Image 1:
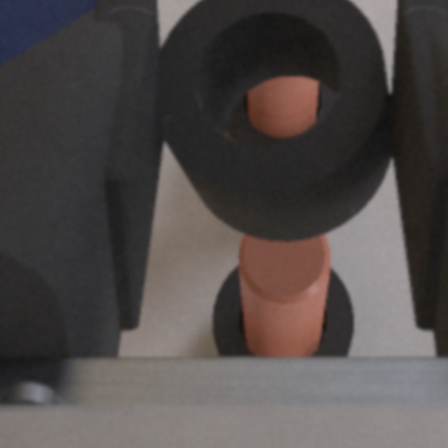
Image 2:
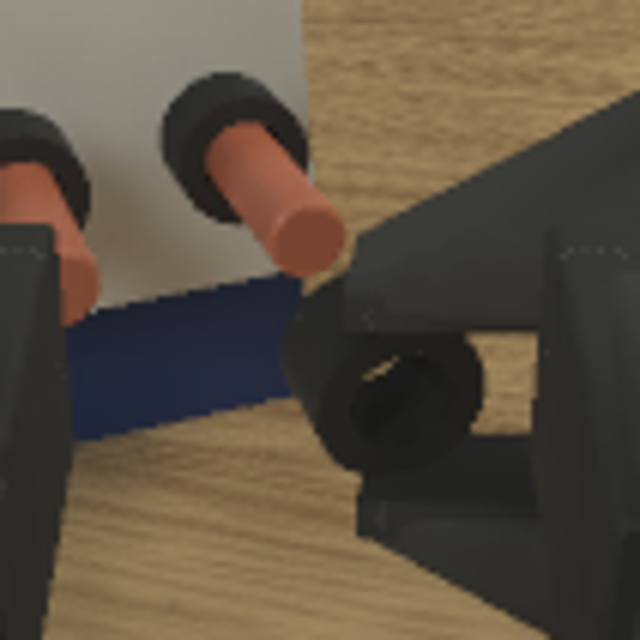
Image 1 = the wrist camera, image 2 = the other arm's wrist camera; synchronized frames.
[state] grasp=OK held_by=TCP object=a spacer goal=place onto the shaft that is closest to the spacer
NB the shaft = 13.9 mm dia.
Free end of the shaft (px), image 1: [284, 254]
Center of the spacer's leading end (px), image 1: [288, 136]
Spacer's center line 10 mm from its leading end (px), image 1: [276, 103]
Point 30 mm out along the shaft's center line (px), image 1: [285, 185]
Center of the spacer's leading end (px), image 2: [361, 337]
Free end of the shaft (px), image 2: [309, 241]
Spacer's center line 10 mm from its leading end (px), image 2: [385, 374]
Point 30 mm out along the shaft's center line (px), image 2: [367, 314]
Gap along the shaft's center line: 37 mm
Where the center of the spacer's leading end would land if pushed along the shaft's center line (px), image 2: [289, 243]
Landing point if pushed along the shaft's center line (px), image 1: [286, 231]

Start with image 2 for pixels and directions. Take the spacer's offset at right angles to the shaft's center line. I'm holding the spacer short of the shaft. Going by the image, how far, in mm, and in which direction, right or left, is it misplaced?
4 mm, left

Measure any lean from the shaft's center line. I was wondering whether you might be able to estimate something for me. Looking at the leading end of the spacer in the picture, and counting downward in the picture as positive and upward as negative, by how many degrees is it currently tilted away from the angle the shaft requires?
-8°

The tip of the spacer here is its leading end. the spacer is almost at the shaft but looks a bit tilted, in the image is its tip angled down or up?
its tip is angled up.
